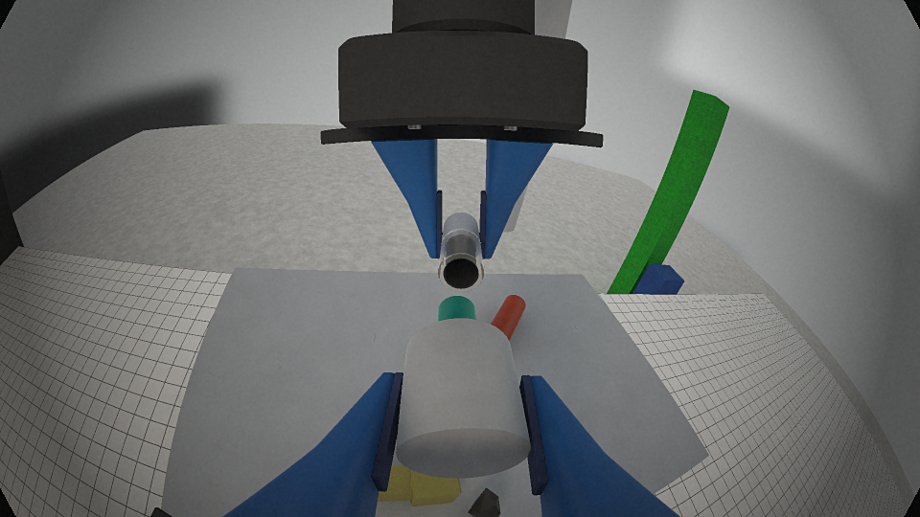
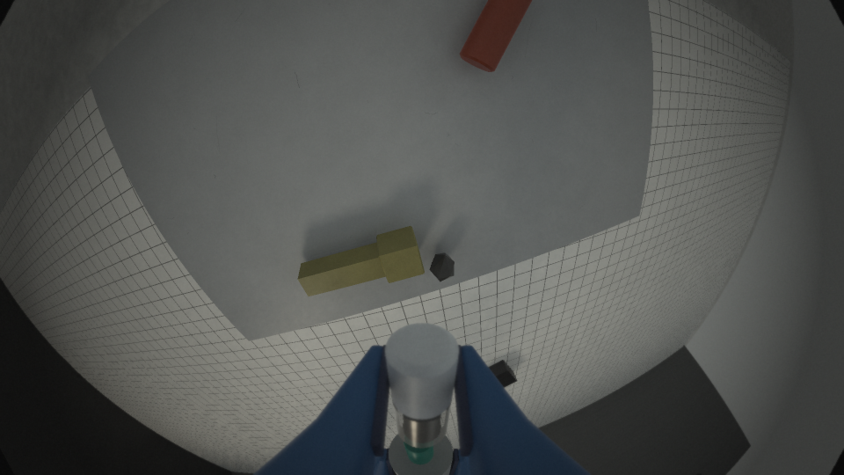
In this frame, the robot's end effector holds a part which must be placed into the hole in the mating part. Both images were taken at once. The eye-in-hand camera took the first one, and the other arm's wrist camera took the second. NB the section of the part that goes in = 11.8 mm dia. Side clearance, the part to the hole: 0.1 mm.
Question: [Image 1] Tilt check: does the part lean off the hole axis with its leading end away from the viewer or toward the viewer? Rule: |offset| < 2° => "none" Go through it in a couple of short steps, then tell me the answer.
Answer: If it were straight, the part would be seen about 37° from end-on
It's seen about 41° from end-on
Its rear end leans 41 - 37 = 4° away from the viewer, so its leading end points toward the viewer
Answer: toward

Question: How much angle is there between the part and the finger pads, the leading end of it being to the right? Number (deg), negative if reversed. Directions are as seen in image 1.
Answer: -4

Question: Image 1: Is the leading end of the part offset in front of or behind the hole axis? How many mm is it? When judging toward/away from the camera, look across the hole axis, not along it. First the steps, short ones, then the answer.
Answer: Image 1: leading end at (456, 309), hole at (461, 273)
Image 2: leading end at (418, 440), hole at (422, 426)
Let g be the gap along the axis, d the offset away from image 1's camera, and s the offset to the right in image 1
s ≈ -1.5 mm
In image 1 it looks 11.4 mm out along the axis: 0.51 g + 0.86 d + 0.01 s = 11.4
In image 2 it looks 5.8 mm out along the axis: 0.42 g - 0.91 d = 5.8
Solving: g = 18.6 mm, d = 2.2 mm
Answer: behind, 2.2 mm

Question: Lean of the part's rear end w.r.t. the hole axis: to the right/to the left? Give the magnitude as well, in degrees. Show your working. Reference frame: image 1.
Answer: Leading end at (456, 309)
50 mm back along its center line: (463, 456)
If it were straight, that would be at (454, 449)
The difference has a component of 9.4 px to the right
At about 4.72 px/mm, that's 9.4 / 4.72 = 2.0 mm
Its rear end leans asin(2.0 / 50) = 2° that way, so its leading end points to the left
Answer: right, 2°
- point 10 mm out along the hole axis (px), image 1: (461, 288)
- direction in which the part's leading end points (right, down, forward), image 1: [-0.04, -0.53, 0.85]
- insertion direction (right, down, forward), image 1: [0.00, -0.47, 0.88]
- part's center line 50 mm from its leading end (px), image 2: (423, 466)
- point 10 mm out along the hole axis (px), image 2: (422, 437)
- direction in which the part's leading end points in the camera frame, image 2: [-0.04, -0.85, -0.53]
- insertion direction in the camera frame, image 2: [0.00, -0.88, -0.47]
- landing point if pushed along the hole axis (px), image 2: (417, 420)
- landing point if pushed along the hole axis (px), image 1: (457, 279)

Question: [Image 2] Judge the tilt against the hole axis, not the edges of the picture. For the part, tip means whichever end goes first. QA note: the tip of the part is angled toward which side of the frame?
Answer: Left

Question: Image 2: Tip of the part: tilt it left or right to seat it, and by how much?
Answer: Right by 2°
